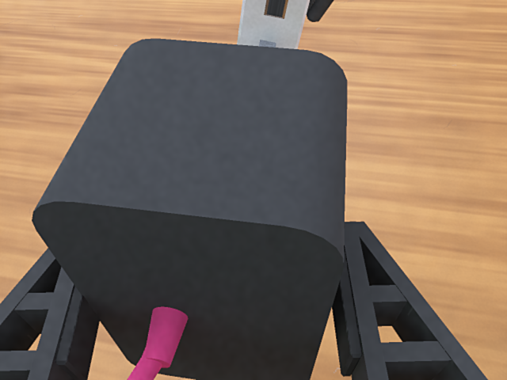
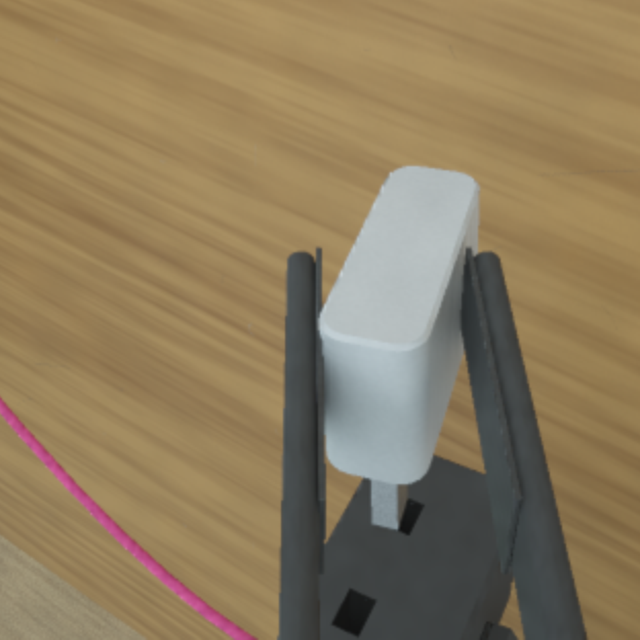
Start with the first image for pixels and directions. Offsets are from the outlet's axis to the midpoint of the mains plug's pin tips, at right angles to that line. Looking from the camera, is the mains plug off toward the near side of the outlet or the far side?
Near side
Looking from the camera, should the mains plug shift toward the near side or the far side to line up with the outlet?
Far side
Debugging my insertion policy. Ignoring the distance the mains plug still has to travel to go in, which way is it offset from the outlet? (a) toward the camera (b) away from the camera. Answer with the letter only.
a
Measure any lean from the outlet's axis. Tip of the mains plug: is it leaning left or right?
Right.
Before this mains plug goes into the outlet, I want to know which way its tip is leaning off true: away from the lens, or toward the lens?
Toward the lens
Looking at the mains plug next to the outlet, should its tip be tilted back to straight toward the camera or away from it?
Its tip should be tilted back away from the camera.
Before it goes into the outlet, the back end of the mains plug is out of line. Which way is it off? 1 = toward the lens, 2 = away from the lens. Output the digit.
2
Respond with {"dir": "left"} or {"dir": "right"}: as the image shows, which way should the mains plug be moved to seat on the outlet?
{"dir": "left"}
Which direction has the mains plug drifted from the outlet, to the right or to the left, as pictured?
It has drifted to the right.
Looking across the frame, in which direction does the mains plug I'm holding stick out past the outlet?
To the right.
